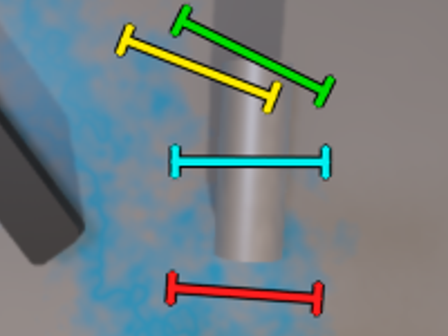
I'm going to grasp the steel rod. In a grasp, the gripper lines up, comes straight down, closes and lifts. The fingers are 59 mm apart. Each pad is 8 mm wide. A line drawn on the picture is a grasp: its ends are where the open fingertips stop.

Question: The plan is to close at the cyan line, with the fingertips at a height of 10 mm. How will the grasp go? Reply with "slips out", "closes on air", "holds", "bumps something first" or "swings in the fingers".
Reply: holds
